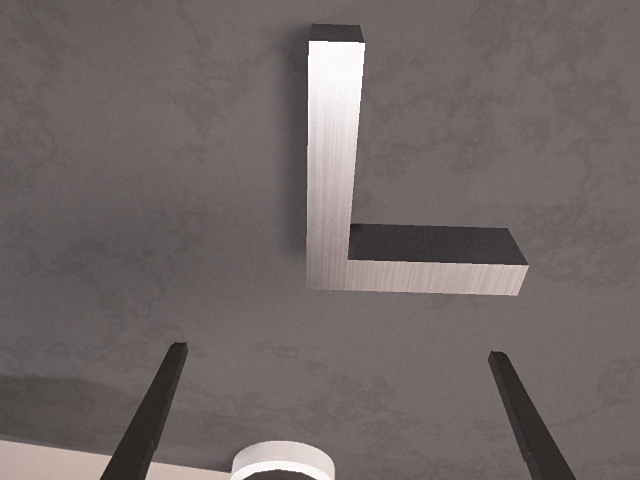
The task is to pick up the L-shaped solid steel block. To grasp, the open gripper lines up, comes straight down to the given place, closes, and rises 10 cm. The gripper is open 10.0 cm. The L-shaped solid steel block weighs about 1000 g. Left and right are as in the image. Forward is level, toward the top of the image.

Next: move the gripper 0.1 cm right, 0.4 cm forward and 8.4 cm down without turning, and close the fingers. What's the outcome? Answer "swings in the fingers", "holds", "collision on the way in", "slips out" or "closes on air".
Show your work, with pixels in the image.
Open fingertips: [233, 203] and [441, 209]
Their height above the table: 1.7 cm
Way in: clear.
The fingers overlap it by 1.4 cm from their tips.
Width at the pads: 1.9 cm
Once gripped, the pads press on it head-on.
Weight: about 1000 g
Center of mass: [375, 211], 2.4 cm horizontally from the middle of where it's gripped
The pads can hold that.
Answer: holds

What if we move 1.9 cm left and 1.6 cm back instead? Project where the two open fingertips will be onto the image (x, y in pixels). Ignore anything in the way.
[142, 375] and [425, 384]

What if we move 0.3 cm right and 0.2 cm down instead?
[198, 342] and [497, 351]
